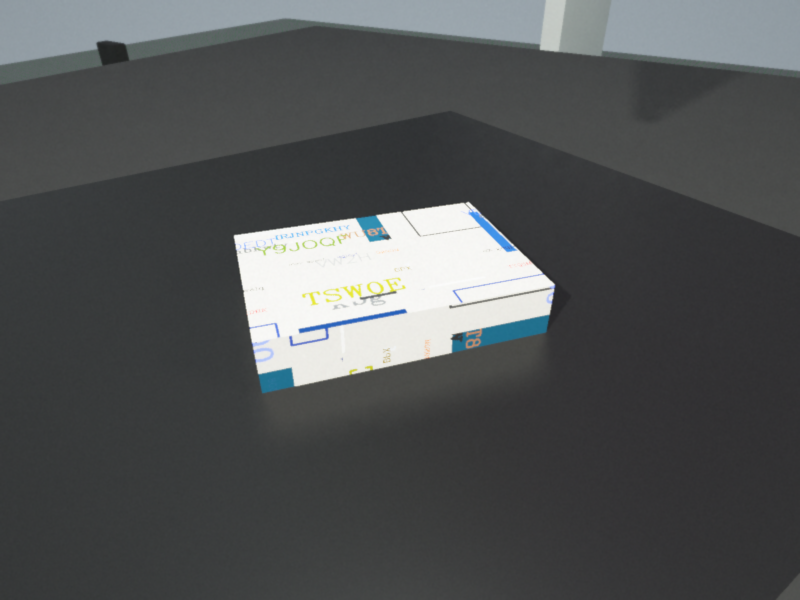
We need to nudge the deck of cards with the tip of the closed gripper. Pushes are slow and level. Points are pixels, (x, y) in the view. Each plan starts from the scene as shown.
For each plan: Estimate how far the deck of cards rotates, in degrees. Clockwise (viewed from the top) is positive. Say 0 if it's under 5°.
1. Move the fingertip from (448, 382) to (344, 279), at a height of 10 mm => 28
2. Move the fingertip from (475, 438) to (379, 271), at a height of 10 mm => 0
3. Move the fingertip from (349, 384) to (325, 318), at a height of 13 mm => 14
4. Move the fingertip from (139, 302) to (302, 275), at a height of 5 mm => 11
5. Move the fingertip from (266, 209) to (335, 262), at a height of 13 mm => -13
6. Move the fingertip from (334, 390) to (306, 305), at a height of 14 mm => 20
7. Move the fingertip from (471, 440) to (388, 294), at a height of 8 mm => 0
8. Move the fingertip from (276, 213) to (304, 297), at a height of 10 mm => -35
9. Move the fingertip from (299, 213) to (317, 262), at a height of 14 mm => -20
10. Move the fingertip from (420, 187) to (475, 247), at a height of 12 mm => 25
